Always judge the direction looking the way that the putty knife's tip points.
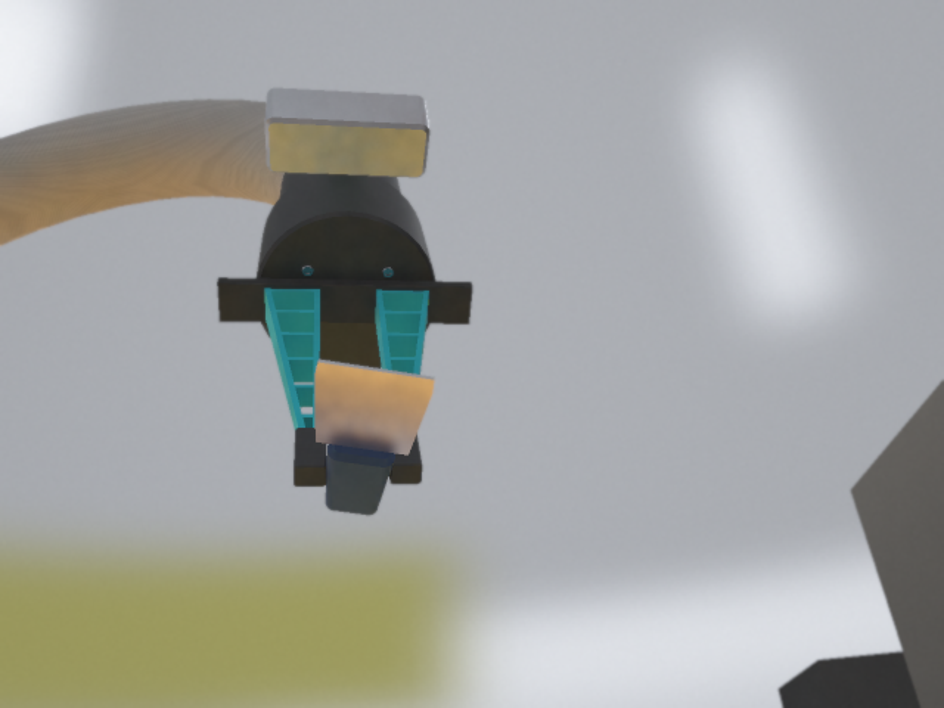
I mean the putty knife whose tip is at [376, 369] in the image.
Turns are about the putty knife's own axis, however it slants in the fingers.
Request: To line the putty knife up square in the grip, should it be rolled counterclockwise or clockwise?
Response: Clockwise
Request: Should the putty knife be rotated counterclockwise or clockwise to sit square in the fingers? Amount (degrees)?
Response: Clockwise, 9°
